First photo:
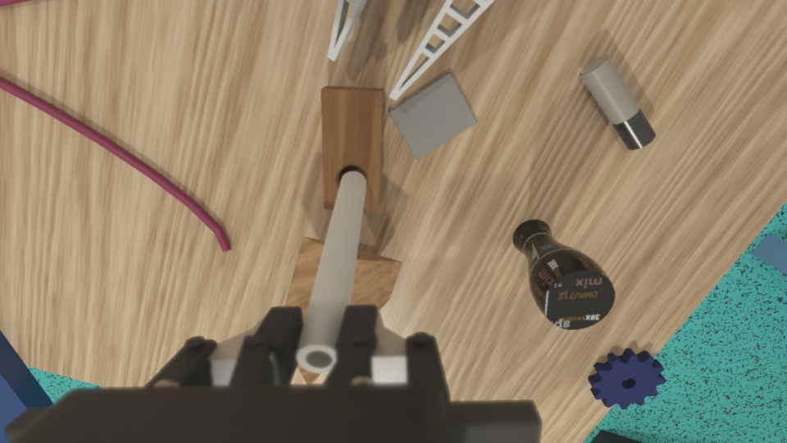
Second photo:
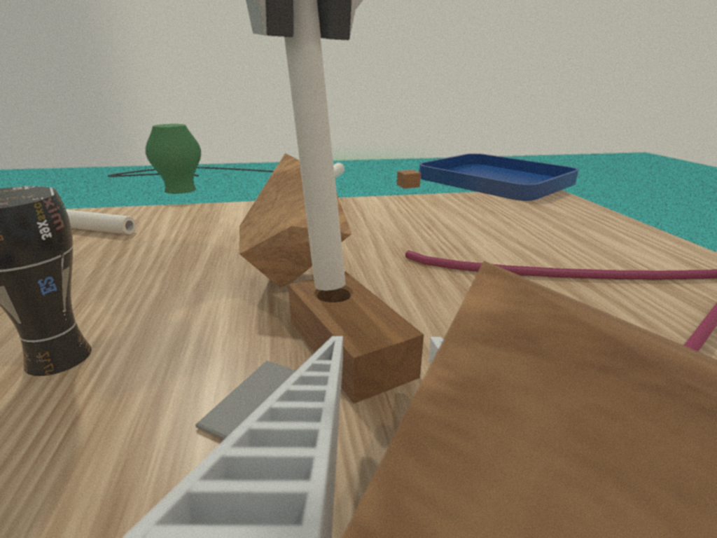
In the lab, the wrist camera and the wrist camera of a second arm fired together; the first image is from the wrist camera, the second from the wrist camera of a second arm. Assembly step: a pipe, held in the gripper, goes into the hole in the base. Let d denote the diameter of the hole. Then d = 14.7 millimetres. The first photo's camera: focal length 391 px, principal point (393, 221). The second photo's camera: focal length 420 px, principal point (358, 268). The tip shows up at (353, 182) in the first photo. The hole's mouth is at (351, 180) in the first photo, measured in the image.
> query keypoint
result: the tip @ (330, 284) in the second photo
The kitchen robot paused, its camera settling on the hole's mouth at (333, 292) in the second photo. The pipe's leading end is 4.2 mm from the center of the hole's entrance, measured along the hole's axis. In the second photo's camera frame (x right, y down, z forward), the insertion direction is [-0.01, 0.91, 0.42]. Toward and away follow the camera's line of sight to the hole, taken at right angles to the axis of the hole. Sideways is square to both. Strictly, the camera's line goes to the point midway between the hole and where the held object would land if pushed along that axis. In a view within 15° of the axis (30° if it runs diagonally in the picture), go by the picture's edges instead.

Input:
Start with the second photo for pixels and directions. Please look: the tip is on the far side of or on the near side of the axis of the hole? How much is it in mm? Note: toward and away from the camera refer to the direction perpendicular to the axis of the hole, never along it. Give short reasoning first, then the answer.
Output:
The second photo: tip at (330, 284), hole at (333, 292)
The first photo: tip at (353, 182), hole at (351, 180)
Let g be the gap along the axis, d the offset away from the second photo's camera, and s the offset to the right in the second photo
s ≈ -1.4 mm
In the second photo it looks 3.5 mm out along the axis: 0.88 g + 0.47 d = 3.5
In the first photo it looks 0.9 mm out along the axis: 0.32 g + 0.94 d - 0.1 s = 0.9
Solving: g = 4.3 mm, d = -0.7 mm
Answer: near side, 0.7 mm
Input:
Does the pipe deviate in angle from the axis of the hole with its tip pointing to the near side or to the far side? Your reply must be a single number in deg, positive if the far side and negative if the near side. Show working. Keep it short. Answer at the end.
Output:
Tip at (330, 284)
50 mm back along its center line: (316, 165)
If it were straight, that would be at (327, 167)
The difference has a component of 3.8 px to the far side
At about 0.51 px/mm, that's 3.8 / 0.51 = 7.5 mm
Its rear end leans asin(7.5 / 50) = 9° that way, so its tip points to the near side
Answer: -9
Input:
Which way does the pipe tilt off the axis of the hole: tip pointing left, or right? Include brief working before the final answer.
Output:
Tip at (330, 284)
50 mm back along its center line: (316, 165)
If it were straight, that would be at (327, 167)
The difference has a component of 10.9 px left
At about 2.6 px/mm, that's 10.9 / 2.6 = 4.2 mm
Its rear end leans asin(4.2 / 50) = 5° that way, so its tip points right
Answer: right
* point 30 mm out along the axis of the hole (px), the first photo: (344, 199)
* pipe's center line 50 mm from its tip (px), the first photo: (342, 240)
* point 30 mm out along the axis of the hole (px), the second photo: (332, 227)
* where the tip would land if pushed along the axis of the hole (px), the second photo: (330, 293)
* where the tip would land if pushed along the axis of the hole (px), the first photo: (354, 180)
